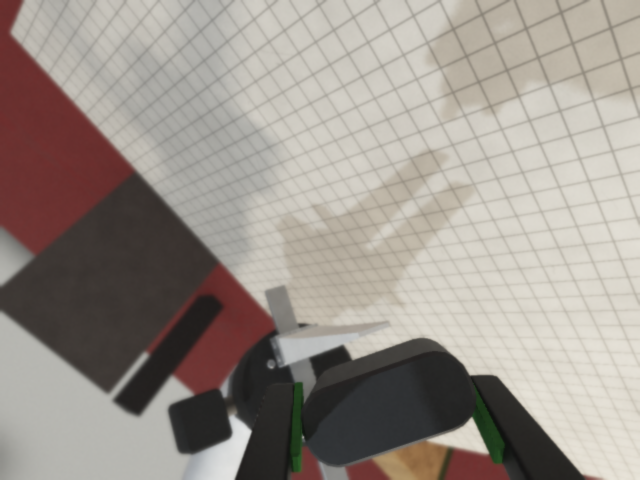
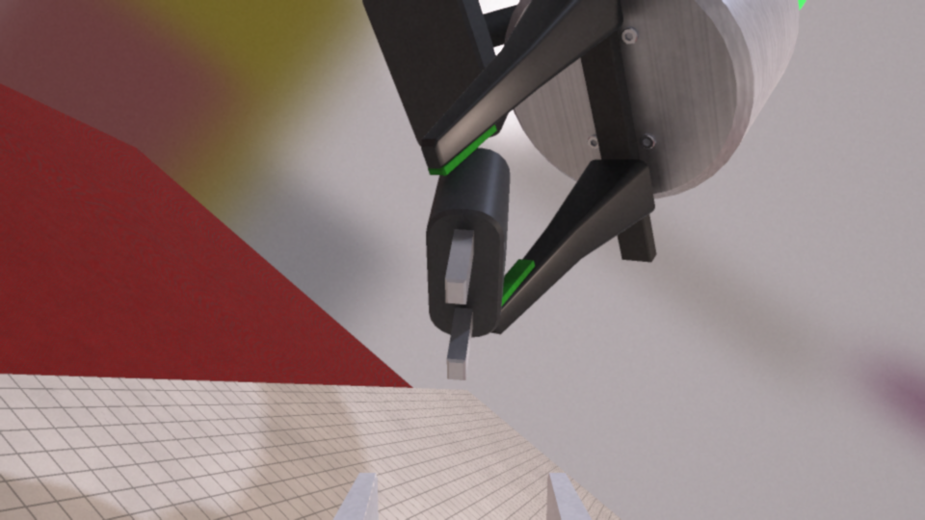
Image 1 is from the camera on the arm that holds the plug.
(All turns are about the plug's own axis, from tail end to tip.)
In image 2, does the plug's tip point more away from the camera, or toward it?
toward
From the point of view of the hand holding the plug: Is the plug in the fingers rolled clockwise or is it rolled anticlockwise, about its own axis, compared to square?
anticlockwise
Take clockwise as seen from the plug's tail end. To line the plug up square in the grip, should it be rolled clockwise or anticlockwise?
clockwise
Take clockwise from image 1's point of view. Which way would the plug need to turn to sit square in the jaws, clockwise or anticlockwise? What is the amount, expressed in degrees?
clockwise, 17°
